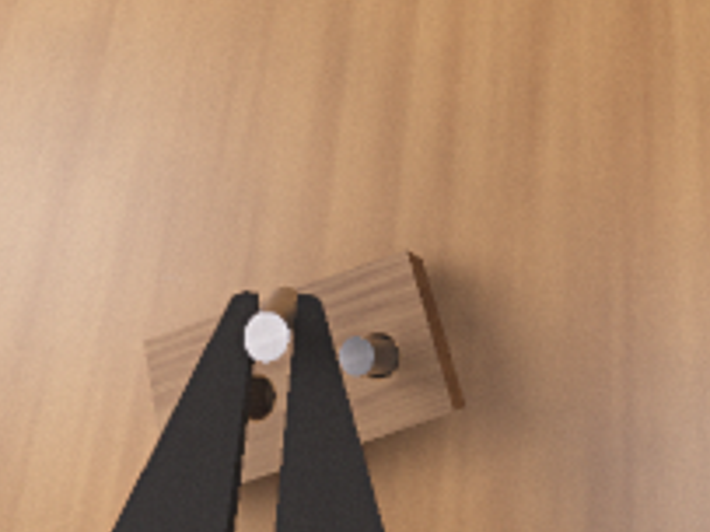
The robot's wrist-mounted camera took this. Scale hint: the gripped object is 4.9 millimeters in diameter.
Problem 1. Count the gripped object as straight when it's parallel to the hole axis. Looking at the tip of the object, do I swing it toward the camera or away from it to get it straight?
Toward
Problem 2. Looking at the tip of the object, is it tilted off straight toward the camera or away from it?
Away
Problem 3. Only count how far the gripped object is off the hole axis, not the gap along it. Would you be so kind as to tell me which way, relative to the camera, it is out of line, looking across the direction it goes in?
Toward the camera
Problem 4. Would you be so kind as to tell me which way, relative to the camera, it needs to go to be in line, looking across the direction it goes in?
Away from the camera
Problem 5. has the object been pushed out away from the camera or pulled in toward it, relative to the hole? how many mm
pulled in toward the camera, 9.9 mm
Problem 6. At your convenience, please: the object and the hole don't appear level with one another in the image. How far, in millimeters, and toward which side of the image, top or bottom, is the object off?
Toward the top, 12.1 mm
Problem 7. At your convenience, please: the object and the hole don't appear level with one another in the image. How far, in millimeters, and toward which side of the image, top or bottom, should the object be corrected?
Toward the bottom, 12.1 mm
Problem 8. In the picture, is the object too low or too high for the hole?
It's too high in the picture.
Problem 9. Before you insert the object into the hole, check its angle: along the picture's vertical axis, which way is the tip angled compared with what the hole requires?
Up
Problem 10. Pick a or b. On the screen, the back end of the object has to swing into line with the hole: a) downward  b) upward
b
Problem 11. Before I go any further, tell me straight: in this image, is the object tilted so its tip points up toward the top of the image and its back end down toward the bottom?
Yes
